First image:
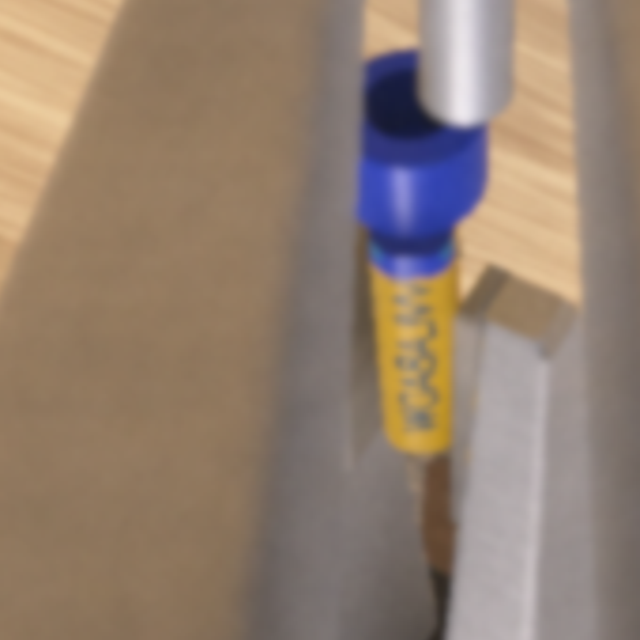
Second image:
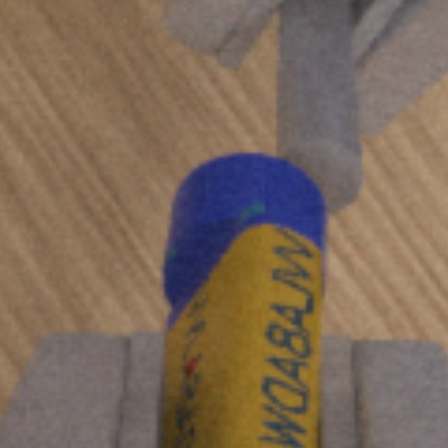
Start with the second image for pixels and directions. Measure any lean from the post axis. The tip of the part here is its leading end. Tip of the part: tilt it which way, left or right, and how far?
2° to the left
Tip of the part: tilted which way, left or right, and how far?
2° to the right
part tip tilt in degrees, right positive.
2
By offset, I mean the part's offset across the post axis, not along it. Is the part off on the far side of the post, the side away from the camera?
Yes
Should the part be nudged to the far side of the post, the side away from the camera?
No
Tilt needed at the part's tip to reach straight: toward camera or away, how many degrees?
Away, 5°
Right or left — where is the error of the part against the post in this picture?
Left
